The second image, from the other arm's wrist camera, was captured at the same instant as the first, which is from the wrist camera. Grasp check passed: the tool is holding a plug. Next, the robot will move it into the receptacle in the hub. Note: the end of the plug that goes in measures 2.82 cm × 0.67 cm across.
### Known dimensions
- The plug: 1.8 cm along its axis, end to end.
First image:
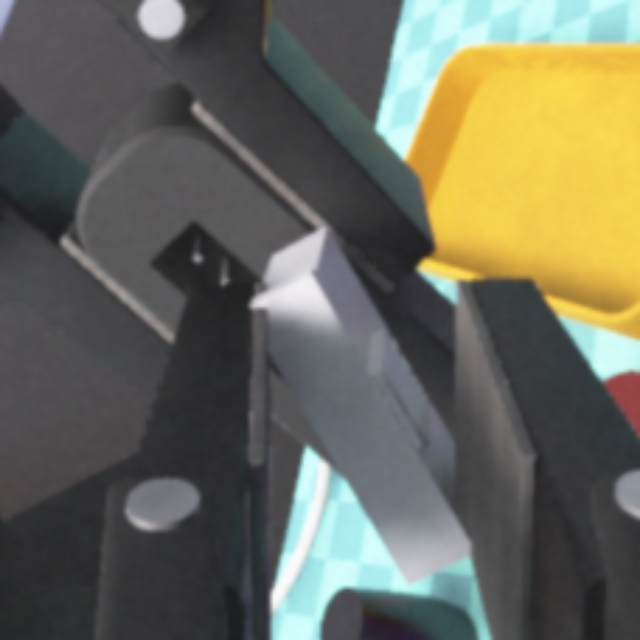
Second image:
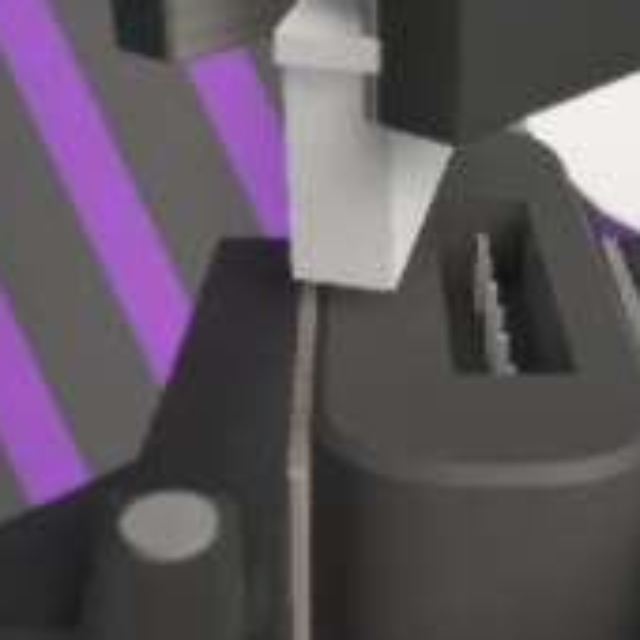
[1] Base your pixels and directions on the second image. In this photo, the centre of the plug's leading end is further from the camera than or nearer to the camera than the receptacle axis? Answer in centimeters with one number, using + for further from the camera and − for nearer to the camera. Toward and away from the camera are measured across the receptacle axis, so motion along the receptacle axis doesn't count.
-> 0.8
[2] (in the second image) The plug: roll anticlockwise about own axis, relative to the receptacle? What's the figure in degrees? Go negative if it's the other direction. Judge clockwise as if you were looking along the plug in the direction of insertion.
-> -15
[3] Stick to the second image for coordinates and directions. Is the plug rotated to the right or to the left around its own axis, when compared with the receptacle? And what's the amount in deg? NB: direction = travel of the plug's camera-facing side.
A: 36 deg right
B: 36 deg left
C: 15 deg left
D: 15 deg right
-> C
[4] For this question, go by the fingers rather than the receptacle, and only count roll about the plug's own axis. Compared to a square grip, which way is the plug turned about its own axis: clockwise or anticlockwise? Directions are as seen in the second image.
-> Anticlockwise
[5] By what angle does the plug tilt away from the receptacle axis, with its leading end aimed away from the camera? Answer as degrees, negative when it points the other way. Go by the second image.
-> 10
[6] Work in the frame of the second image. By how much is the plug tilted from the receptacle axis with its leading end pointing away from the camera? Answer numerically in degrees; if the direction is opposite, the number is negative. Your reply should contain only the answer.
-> 10
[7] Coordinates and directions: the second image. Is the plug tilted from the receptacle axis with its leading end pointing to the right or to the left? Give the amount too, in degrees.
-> 1 deg right
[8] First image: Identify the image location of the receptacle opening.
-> (266, 325)
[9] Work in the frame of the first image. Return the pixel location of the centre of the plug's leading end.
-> (366, 353)
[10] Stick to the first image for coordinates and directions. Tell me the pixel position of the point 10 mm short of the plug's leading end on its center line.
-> (363, 393)
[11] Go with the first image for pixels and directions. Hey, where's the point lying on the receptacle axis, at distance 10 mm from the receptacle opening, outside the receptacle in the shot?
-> (265, 375)
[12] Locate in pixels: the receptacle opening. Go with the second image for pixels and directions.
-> (494, 275)
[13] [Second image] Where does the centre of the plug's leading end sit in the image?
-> (394, 180)
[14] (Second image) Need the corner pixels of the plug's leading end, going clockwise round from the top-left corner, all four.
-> (394, 90), (475, 98), (393, 294), (293, 281)
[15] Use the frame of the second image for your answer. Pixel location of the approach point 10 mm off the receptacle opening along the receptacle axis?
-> (496, 133)
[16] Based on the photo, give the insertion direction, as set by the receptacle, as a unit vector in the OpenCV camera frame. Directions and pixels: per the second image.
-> [0.00, 0.98, 0.18]
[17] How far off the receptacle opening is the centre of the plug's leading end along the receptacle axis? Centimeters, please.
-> 0.4 cm
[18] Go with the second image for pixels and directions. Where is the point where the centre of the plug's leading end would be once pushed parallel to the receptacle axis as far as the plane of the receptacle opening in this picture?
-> (393, 228)
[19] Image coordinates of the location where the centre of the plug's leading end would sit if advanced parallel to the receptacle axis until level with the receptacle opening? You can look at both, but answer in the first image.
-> (364, 335)
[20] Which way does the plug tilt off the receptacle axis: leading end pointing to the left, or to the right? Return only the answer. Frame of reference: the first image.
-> Right
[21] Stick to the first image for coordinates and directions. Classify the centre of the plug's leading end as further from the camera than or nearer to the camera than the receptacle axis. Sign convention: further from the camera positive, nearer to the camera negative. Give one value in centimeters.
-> 0.2
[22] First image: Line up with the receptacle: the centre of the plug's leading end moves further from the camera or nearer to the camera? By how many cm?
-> 0.2 cm nearer
